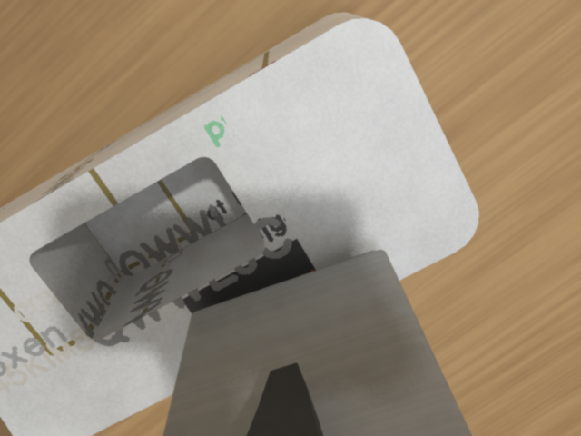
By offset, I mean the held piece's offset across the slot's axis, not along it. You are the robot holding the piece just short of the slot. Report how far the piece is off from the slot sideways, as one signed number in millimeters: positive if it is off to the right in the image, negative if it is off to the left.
+39.0 mm
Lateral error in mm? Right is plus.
39.0 mm
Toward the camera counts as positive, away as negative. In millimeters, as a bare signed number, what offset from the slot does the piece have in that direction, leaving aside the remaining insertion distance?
-9.2
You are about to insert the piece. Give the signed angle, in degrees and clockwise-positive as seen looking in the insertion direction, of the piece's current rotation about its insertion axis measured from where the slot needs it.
+10.0°
